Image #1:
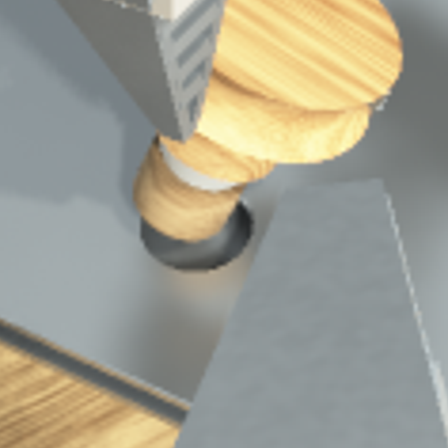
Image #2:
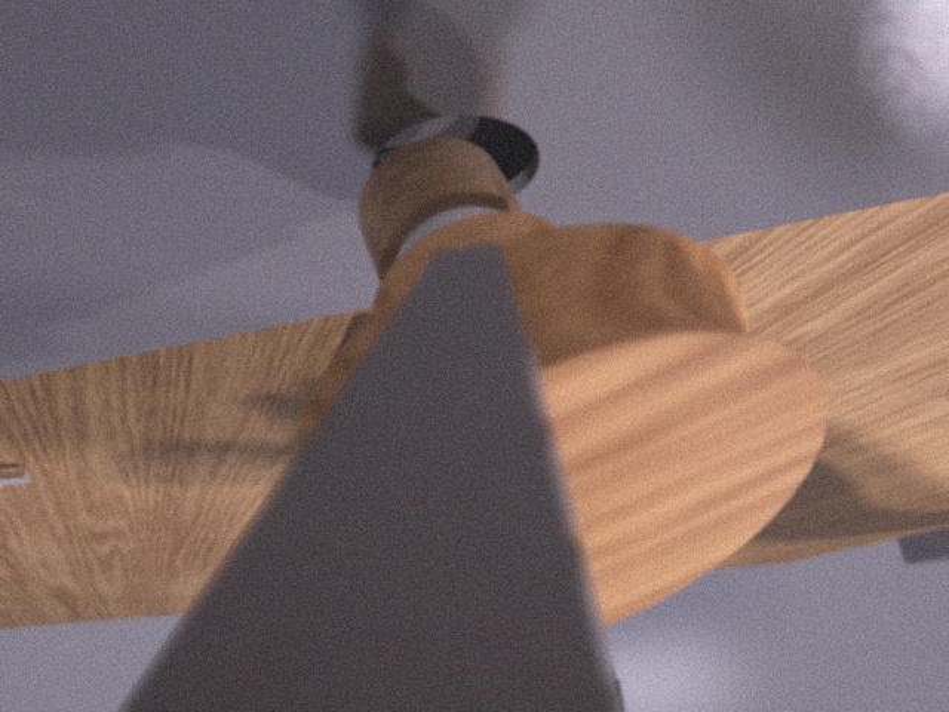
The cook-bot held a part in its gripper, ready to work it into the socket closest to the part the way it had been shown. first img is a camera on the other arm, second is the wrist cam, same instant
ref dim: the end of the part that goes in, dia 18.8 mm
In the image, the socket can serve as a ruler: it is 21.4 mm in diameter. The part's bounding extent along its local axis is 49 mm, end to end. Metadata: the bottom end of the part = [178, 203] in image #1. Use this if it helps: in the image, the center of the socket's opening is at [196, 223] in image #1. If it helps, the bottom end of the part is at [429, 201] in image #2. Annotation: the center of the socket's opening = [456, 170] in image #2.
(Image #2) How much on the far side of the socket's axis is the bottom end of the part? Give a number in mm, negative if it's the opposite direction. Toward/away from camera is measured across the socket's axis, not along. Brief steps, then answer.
Image #2: tip at [429, 201], socket at [456, 170]
Image #1: tip at [178, 203], socket at [196, 223]
Let g be the gap along the axis, d the offset away from image #2's camera, and s the offset to the right in image #2
s ≈ -3.8 mm
In image #2 it looks 3.4 mm out along the axis: 0.82 g + 0.57 d + 0.01 s = 3.4
In image #1 it looks 4.0 mm out along the axis: 0.56 g - 0.61 d - 0.55 s = 4.0
Solving: g = 3.9 mm, d = 0.4 mm
Answer: 0.4
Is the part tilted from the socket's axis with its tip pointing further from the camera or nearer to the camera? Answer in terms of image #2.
Further
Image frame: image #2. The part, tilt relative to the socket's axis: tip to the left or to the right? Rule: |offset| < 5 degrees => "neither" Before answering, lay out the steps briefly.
Tip at [429, 201]
30 mm back along its center line: [510, 369]
If it were straight, that would be at [455, 430]
The difference has a component of 60.8 px to the right
At about 9.42 px/mm, that's 60.8 / 9.42 = 6.5 mm
Its back end leans asin(6.5 / 30) = 13° that way, so its tip points to the left
Answer: Left
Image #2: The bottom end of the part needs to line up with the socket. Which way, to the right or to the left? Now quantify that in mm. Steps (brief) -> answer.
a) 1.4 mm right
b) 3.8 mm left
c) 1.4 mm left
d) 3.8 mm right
Tip at [429, 201], socket at [456, 170]
Gap along the axis ≈ 3.8 mm
Pushed straight in, it lands at [427, 175]
Its miss has a component of 29.6 px to the left
Scale that way ≈ 7.89 px/mm
Offset = 29.6 / 7.89 = 3.8 mm
Answer: d
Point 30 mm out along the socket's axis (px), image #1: [189, 125]
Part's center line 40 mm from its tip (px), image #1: [259, 51]
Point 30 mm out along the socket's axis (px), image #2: [484, 393]
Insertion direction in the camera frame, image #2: [-0.11, -0.92, 0.36]
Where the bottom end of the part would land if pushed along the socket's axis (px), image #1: [179, 215]
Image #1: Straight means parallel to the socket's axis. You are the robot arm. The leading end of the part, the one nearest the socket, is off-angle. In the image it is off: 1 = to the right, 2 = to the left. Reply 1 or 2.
2
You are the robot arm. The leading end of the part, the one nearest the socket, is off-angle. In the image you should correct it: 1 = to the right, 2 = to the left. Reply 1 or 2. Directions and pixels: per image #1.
1
